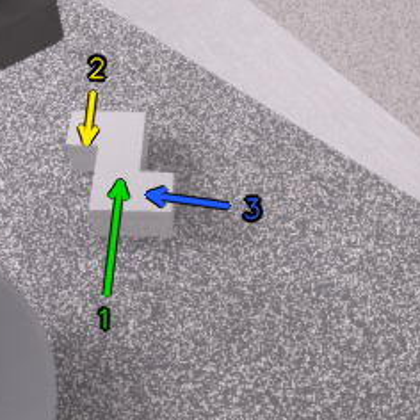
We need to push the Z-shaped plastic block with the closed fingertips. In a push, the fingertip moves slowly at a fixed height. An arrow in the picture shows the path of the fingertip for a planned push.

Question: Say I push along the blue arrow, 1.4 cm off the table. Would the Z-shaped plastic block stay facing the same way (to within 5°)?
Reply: No
